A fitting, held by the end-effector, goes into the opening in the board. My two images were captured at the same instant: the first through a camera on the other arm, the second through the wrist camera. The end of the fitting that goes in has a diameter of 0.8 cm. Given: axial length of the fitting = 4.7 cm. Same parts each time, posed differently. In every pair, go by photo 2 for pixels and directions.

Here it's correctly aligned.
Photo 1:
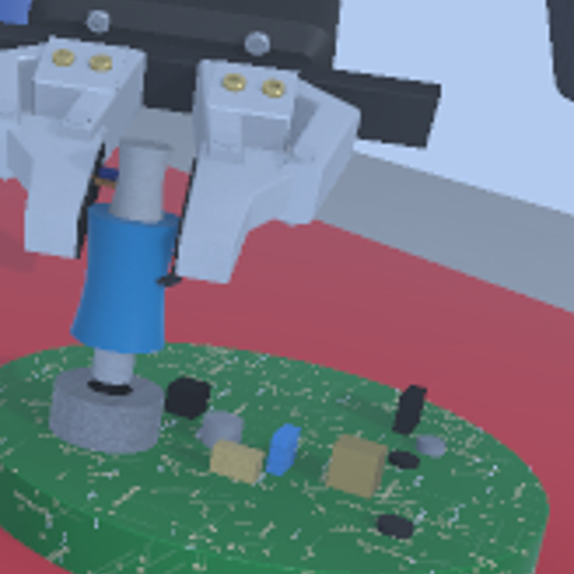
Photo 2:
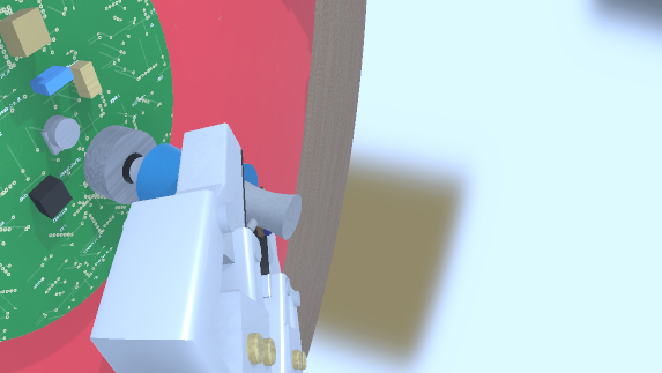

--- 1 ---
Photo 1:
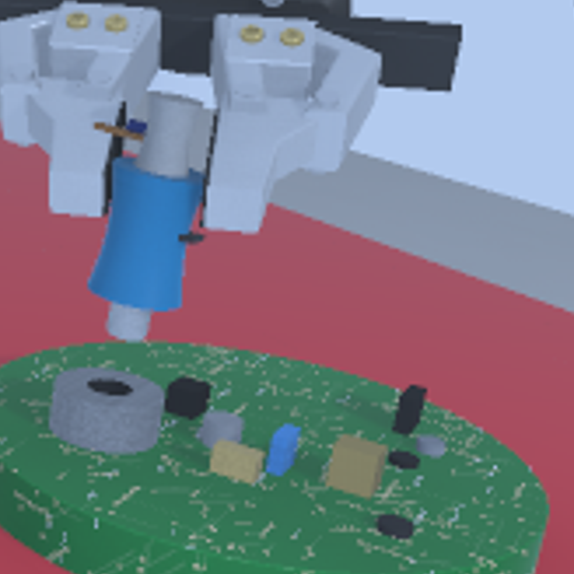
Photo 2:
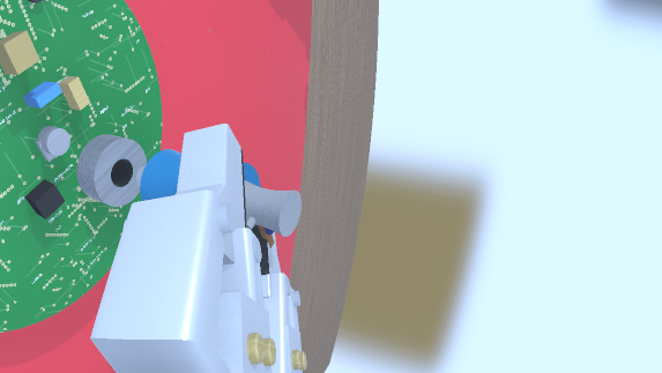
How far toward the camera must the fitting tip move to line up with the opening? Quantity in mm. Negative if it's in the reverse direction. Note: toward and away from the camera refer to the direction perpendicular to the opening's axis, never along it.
-1
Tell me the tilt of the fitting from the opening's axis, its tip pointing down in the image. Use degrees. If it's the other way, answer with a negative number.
1

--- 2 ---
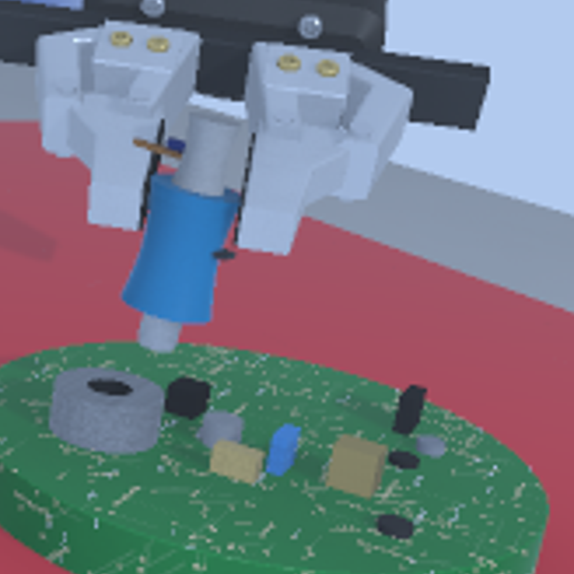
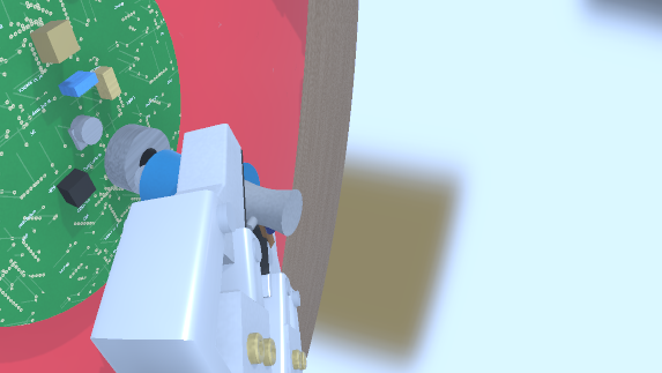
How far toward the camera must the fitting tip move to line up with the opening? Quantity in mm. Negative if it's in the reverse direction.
-10
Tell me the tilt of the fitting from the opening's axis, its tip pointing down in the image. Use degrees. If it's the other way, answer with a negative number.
2
